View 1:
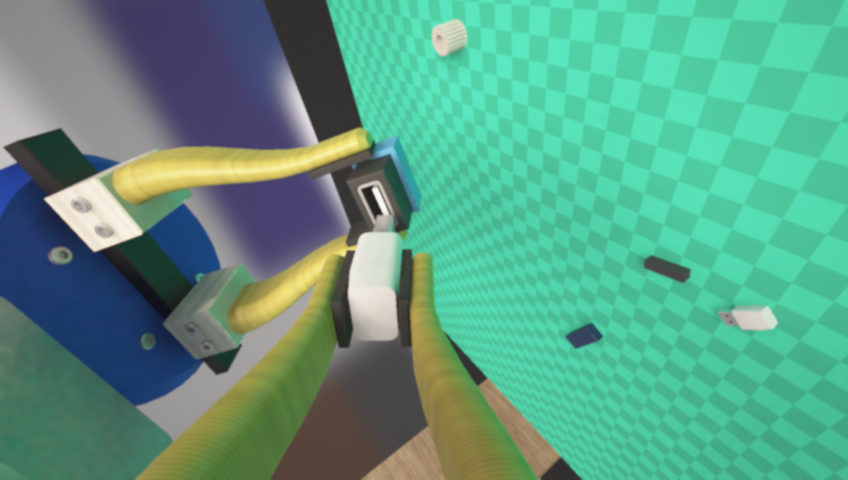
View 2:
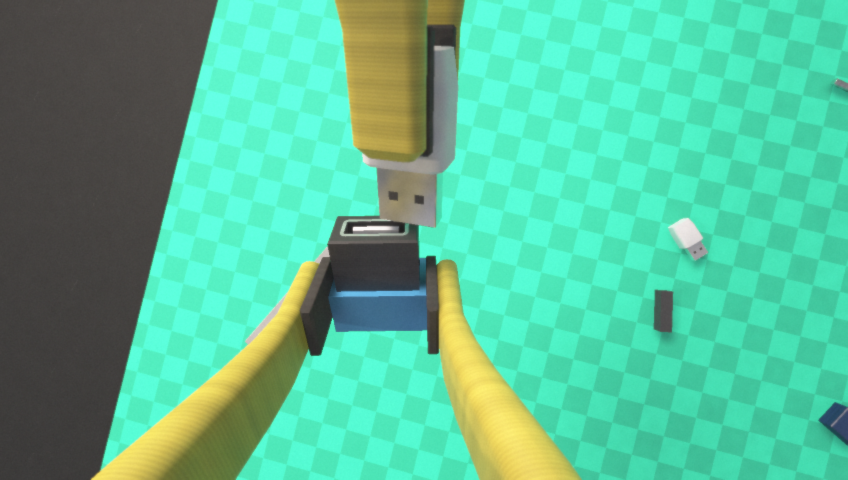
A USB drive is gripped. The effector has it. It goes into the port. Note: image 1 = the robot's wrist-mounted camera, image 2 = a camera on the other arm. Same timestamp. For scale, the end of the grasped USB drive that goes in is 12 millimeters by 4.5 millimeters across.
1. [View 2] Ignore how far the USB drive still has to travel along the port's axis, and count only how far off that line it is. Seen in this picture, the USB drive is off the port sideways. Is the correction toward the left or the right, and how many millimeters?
Toward the left, 7 mm
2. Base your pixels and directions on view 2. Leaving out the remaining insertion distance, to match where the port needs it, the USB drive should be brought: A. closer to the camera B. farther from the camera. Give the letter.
B
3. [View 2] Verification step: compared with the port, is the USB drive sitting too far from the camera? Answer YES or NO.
NO
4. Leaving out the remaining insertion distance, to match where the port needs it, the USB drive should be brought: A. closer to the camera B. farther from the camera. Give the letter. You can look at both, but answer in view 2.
B
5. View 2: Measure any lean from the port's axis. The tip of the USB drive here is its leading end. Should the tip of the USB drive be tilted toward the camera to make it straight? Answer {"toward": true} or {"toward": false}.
{"toward": false}
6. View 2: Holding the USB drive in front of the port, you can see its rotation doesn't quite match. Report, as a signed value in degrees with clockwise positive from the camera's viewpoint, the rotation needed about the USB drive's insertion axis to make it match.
-19 degrees
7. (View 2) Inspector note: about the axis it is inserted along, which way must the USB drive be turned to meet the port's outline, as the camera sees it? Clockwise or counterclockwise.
counterclockwise
